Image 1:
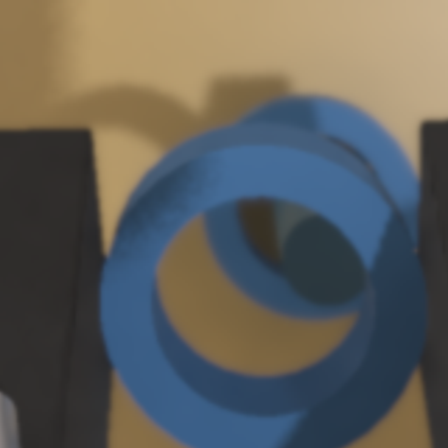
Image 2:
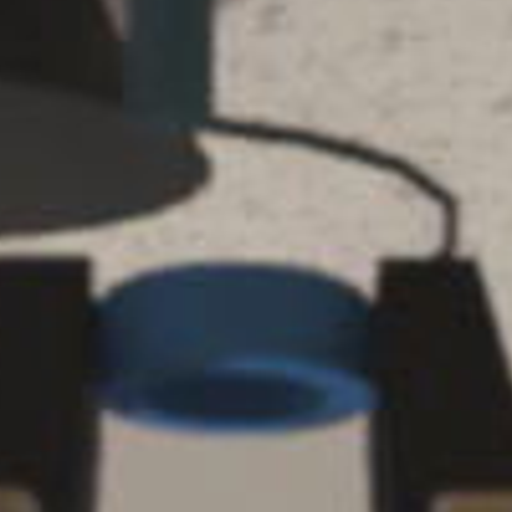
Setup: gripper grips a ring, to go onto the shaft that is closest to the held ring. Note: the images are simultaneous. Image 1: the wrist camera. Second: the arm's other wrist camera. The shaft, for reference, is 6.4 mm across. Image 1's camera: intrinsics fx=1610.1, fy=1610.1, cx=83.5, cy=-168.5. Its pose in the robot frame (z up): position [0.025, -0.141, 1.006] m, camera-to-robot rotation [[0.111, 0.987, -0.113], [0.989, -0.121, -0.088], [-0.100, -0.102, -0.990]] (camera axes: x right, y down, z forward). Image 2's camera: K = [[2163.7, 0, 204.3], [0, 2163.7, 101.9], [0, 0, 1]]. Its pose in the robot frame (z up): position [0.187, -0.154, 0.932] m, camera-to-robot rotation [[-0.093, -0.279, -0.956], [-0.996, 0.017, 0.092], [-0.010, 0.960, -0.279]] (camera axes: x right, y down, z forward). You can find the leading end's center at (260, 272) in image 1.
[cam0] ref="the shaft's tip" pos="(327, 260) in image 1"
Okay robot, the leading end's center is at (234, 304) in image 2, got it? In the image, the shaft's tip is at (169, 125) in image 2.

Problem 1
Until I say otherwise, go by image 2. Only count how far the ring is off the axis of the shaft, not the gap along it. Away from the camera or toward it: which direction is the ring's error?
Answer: Away from the camera.
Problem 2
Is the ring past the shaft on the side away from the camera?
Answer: Yes
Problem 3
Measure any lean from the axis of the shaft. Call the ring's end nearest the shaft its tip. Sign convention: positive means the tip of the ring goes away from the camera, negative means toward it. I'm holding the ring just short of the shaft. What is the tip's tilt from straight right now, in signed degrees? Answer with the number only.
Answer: 7
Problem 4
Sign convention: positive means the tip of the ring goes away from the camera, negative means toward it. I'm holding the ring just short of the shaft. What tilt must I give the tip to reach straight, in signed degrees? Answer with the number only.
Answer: -7
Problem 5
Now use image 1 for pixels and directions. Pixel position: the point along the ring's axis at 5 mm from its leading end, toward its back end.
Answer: (261, 297)
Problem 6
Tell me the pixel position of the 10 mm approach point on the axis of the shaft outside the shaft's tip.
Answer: (335, 285)
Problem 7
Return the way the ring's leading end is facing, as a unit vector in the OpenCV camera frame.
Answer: [0.10, -0.03, 0.99]
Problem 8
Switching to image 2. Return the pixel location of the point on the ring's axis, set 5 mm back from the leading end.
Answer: (234, 375)
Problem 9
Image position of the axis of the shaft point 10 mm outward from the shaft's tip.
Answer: (167, 266)
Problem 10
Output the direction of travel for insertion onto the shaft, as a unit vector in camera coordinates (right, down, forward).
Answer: [0.01, -0.96, 0.28]
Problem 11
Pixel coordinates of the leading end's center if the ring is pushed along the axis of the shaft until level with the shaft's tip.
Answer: (235, 131)
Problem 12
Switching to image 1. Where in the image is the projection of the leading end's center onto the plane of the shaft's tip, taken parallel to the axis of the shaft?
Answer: (259, 242)
